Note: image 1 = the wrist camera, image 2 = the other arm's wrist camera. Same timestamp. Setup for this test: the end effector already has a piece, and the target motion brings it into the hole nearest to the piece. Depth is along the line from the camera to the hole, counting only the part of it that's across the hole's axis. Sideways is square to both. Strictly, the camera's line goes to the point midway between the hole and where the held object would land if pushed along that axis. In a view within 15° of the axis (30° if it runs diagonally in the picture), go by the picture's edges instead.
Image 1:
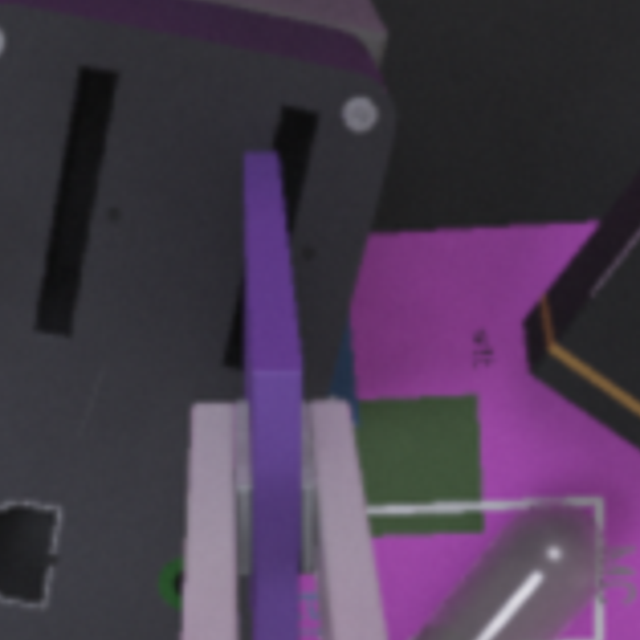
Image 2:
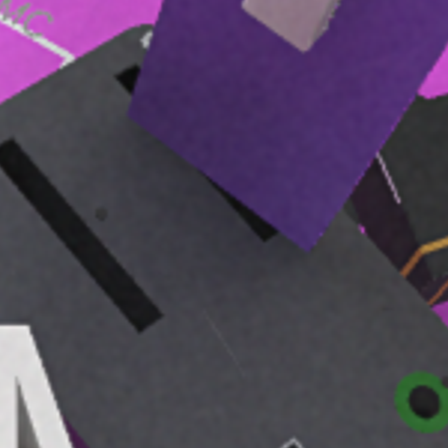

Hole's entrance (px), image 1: (269, 244)
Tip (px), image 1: (260, 286)
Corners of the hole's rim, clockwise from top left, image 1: (282, 106), (319, 114), (257, 374), (223, 367)
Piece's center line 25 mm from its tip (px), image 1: (265, 359)
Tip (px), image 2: (223, 175)
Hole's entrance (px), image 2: (198, 149)
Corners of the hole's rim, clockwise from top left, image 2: (114, 76), (136, 63), (286, 226), (264, 241)
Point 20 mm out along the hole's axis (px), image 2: (226, 84)
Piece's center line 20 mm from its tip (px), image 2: (254, 111)
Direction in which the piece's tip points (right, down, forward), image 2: [-0.11, 0.49, 0.86]
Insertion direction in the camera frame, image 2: [-0.11, 0.49, 0.86]
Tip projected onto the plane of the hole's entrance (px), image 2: (223, 175)
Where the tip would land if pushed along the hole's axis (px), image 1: (260, 286)
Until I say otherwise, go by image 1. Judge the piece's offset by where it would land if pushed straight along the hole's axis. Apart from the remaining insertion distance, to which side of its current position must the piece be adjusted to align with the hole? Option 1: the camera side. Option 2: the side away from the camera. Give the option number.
1
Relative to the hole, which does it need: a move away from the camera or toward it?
toward
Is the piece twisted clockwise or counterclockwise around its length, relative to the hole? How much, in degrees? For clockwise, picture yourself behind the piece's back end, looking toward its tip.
12° counterclockwise
